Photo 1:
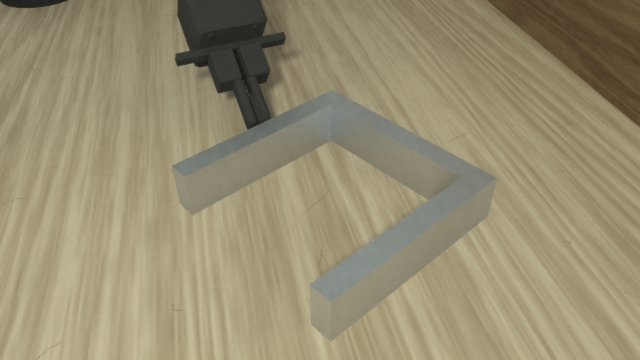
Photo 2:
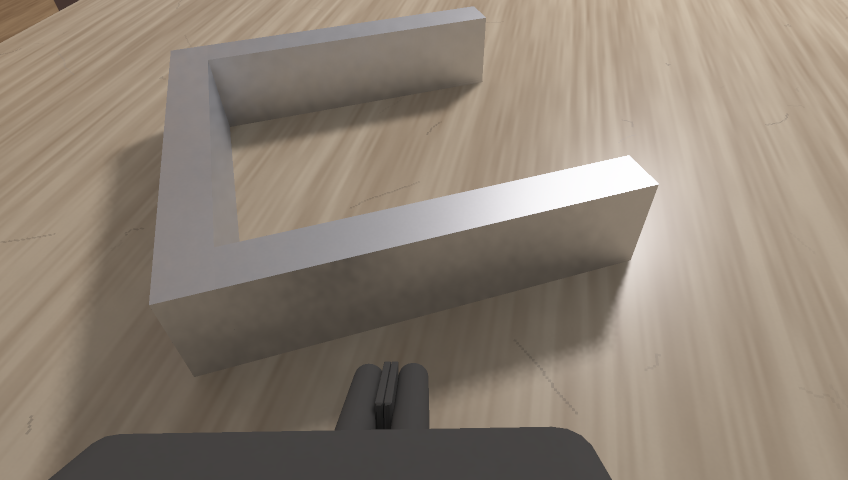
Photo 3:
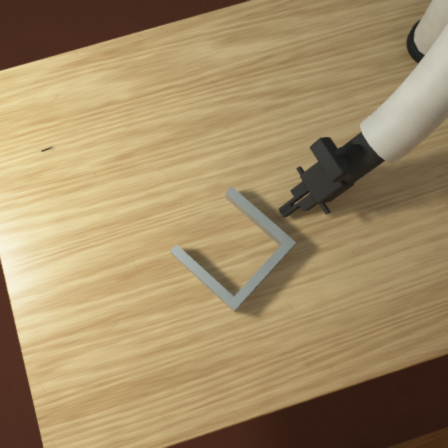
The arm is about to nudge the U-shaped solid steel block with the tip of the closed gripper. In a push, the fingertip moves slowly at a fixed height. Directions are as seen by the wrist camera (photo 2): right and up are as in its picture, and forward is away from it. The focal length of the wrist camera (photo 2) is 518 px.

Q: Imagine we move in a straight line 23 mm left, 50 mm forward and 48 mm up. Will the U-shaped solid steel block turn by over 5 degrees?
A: No

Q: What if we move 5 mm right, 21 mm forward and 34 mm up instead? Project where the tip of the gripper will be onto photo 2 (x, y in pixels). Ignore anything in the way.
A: (415, 249)
